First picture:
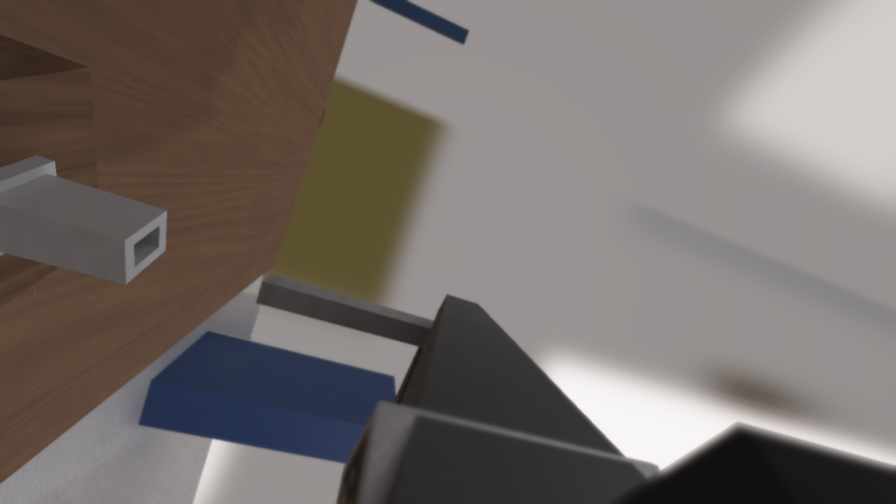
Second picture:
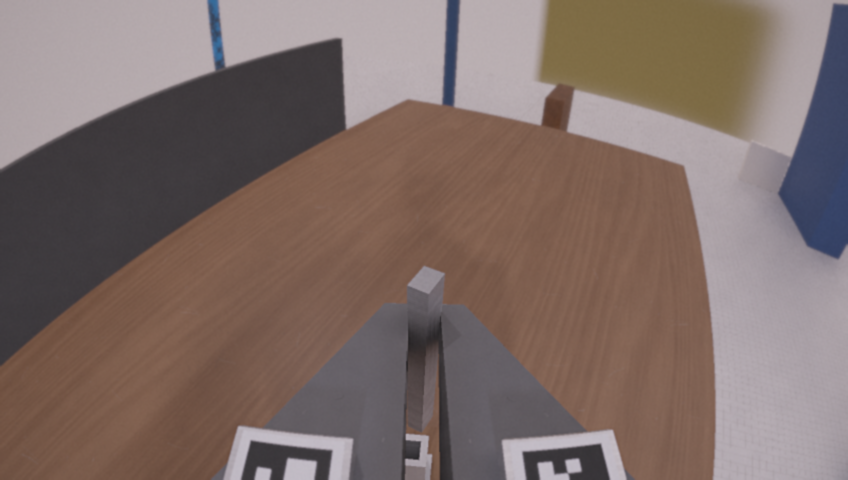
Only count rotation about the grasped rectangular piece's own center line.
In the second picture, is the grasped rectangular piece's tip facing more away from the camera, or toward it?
away
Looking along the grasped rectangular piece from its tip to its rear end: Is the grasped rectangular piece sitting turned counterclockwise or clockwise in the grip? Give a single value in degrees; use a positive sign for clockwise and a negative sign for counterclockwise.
-29
